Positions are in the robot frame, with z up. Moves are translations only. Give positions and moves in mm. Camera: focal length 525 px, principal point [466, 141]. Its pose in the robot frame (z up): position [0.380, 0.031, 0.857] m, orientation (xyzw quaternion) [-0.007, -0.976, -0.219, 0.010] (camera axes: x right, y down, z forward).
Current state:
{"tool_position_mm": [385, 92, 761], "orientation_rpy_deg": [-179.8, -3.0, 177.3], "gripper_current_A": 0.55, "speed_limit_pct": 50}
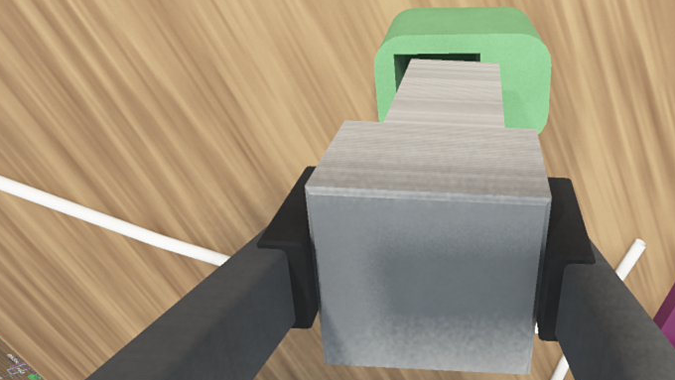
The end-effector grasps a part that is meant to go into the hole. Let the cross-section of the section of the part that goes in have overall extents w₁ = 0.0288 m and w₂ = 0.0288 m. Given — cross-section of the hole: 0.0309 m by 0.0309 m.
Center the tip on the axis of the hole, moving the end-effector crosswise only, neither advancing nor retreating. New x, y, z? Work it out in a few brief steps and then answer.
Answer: Now at [385, 92, 761]
Move by [6, 3, 0]
x: 385 + 6 = 391
y: 92 + 3 = 95
z: 761 + 0 = 761
=> [391, 95, 761]

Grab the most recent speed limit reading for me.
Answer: 50%

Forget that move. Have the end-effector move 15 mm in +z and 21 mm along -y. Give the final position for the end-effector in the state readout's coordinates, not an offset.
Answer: [385, 71, 776]
